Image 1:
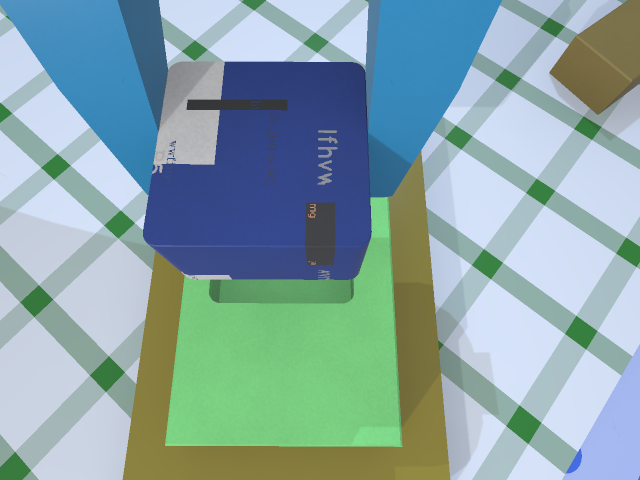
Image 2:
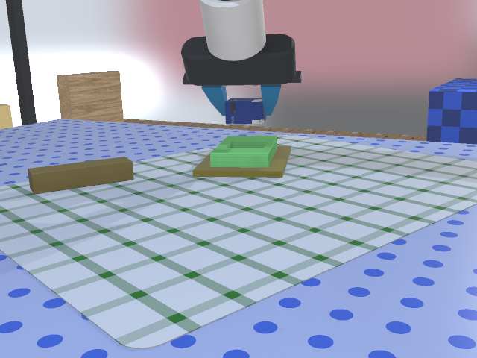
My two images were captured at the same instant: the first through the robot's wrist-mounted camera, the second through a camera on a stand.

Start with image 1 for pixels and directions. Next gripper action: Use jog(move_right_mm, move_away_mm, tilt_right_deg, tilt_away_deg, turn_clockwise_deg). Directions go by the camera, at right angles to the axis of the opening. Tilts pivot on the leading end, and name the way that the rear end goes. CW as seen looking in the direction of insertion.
jog(0.2, 0.3, 0, 0, 0)
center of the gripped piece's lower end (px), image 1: [274, 198]
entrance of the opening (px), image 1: [283, 234]
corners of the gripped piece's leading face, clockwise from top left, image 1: [199, 127], [356, 127], [360, 280], [181, 279]
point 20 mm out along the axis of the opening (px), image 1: [277, 210]
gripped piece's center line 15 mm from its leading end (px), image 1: [268, 170]
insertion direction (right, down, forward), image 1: [0.00, 0.34, 0.94]
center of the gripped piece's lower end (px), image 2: [246, 121]
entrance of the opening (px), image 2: [247, 144]
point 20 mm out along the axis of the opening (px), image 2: [246, 128]
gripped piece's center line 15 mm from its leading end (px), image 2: [246, 108]
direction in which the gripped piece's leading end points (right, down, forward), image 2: [0.03, 0.97, 0.25]
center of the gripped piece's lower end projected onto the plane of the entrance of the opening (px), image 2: [247, 144]
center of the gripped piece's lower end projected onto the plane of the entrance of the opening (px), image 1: [283, 235]
